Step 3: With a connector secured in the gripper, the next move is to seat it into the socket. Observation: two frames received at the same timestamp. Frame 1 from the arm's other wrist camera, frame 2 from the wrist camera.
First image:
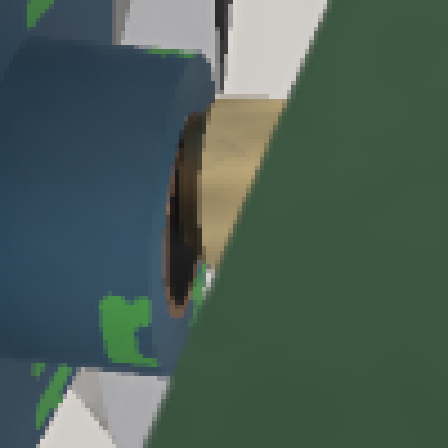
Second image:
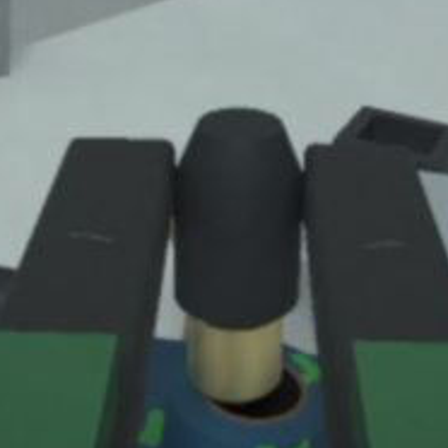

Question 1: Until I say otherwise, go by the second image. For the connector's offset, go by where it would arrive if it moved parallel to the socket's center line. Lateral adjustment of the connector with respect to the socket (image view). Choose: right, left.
Right

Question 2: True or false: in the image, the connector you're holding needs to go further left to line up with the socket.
False

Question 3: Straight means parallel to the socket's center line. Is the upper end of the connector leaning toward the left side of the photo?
Yes

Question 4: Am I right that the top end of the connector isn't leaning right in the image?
Yes

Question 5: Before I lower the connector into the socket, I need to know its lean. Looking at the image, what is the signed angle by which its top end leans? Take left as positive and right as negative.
3°
